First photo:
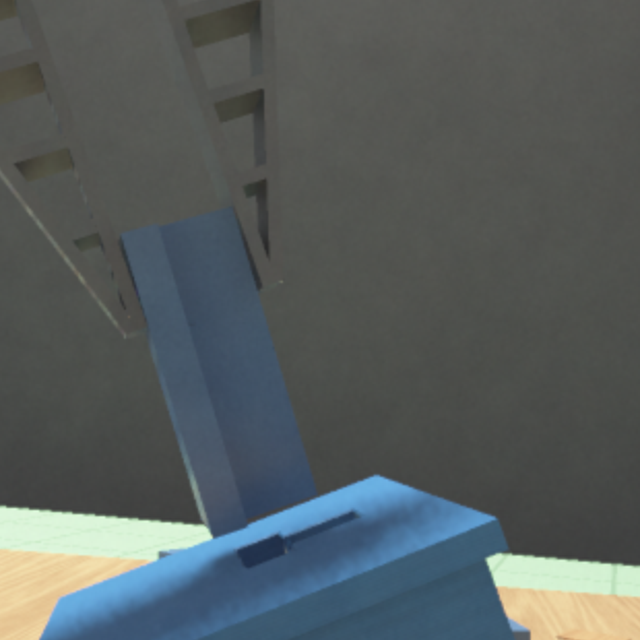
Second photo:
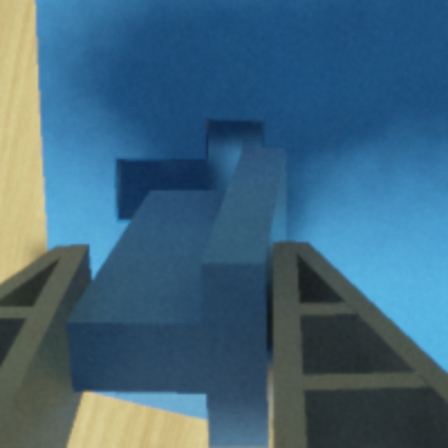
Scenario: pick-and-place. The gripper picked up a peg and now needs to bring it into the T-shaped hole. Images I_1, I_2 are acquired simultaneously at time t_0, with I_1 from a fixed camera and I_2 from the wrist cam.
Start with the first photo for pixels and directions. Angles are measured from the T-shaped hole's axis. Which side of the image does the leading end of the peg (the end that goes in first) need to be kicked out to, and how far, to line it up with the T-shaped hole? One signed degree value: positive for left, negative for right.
-3°
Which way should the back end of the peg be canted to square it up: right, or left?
It should be canted left.
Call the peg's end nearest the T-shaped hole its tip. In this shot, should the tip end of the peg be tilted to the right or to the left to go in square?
It should be tilted to the right.
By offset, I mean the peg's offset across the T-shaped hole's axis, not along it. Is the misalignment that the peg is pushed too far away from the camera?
Yes
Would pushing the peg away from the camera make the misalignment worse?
Yes
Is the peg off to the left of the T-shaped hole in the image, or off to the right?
It's off to the left.
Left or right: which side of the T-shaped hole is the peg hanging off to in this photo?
left
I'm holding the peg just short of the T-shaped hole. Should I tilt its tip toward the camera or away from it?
Toward the camera.
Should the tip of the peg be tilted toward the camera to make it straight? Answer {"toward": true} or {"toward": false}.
{"toward": true}
